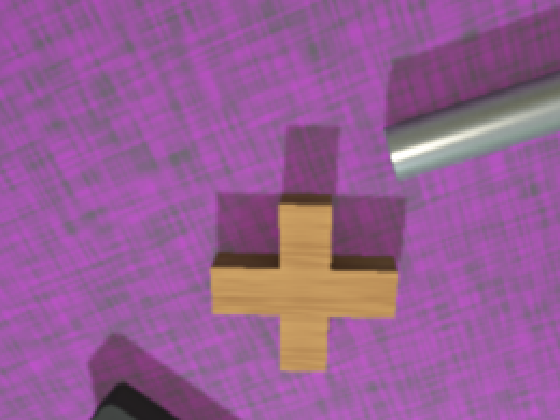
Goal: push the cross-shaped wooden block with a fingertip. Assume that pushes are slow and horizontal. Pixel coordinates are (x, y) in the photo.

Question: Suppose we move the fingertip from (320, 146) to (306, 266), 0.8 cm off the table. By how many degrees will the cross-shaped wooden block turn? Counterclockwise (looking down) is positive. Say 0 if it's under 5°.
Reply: 0
